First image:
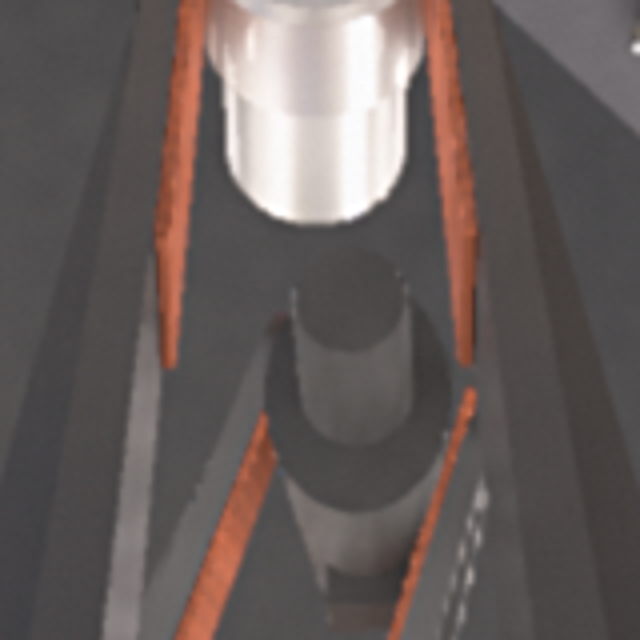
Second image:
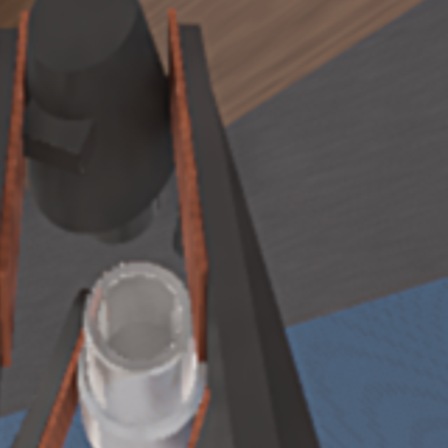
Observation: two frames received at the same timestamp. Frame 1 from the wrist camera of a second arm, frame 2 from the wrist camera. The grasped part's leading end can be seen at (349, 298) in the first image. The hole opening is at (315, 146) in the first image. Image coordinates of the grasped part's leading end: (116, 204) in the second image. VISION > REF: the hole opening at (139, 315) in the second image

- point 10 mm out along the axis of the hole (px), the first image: (316, 228)
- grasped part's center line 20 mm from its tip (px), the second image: (97, 101)
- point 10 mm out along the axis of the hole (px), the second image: (137, 272)
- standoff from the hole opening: 20.9 mm
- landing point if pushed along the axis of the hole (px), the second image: (122, 297)
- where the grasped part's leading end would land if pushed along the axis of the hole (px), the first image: (351, 132)

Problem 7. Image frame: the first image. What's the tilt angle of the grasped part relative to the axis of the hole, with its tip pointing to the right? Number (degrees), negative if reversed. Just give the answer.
-3.6

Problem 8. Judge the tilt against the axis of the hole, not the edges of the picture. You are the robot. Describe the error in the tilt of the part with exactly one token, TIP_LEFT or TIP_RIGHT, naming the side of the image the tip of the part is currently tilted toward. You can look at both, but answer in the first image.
TIP_LEFT

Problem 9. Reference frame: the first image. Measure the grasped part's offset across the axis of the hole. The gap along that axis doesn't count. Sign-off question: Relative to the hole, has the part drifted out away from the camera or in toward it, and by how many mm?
Out away from the camera, 1.3 mm

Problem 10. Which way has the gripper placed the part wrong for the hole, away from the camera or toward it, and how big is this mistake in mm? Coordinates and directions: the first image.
Away from the camera, 1.3 mm.

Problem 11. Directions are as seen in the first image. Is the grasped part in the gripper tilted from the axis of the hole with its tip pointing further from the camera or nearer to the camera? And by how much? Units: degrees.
further, 1.2°

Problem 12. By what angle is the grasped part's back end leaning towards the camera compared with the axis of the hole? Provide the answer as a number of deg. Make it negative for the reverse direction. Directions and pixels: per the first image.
1.2

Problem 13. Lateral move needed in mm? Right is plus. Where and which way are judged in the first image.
-2.9 mm

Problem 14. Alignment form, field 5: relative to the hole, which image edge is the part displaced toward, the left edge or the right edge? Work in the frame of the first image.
Right edge

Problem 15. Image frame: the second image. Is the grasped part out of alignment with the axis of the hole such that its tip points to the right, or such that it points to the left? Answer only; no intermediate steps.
right
